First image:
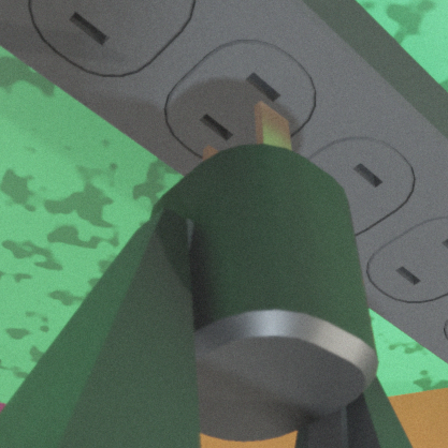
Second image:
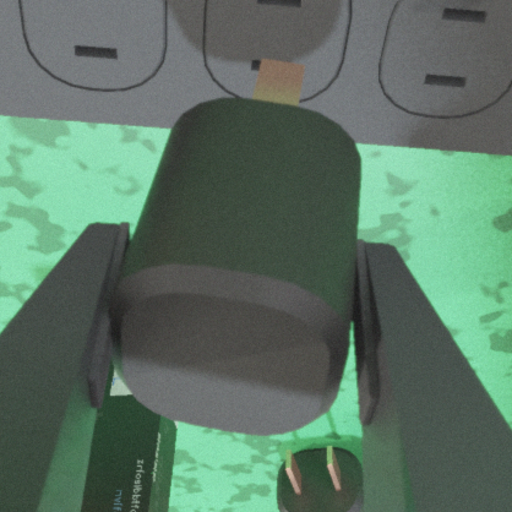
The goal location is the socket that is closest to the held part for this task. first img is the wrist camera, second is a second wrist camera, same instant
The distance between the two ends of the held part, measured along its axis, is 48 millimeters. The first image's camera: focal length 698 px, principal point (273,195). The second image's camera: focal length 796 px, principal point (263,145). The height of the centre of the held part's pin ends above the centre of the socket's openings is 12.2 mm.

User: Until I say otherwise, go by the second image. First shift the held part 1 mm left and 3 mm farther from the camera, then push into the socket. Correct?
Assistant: Not yet. That move goes the wrong way. Tilt the held part's back end 6.8 deg right, pivoting on its leading end. Shift the held part 1 mm left and 3 mm closer to the camera. Then guide it straight in.
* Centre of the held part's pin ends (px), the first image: (244,134)
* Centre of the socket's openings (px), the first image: (239,107)
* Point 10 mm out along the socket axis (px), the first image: (236,140)
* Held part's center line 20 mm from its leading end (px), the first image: (249,222)
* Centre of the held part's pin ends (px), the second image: (279,98)
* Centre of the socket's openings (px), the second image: (275,34)
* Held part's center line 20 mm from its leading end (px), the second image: (260,189)
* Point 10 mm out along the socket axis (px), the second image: (275,71)
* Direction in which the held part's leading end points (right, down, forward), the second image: [0.14, -0.65, 0.75]
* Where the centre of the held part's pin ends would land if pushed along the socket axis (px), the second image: (279,52)
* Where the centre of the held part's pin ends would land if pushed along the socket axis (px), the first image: (248,94)

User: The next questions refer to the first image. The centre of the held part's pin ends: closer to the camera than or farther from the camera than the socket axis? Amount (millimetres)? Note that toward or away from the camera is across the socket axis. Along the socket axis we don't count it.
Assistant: 3 mm closer

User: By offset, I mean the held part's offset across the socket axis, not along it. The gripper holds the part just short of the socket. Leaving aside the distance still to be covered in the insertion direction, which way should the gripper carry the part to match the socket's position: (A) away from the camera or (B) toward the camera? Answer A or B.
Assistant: A
